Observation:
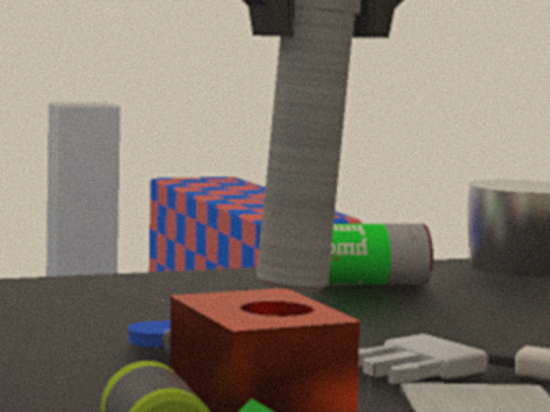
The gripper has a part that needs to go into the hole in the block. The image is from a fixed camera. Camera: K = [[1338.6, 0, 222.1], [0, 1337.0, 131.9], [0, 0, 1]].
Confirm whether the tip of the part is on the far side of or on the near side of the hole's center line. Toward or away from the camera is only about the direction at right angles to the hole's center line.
near side
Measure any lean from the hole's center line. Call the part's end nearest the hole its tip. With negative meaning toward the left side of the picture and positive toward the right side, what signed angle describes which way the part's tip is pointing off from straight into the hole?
-4°
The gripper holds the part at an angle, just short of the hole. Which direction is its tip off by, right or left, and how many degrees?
Left, 4 degrees
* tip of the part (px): (291, 285)
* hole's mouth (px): (276, 308)
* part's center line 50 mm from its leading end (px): (306, 134)
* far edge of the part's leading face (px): (291, 280)
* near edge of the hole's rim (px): (276, 316)
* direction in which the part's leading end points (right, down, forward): [-0.09, 0.99, 0.05]
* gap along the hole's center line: 10.8 mm
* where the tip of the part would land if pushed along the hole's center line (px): (290, 317)
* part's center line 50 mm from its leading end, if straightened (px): (295, 133)
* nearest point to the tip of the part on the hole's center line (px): (277, 277)
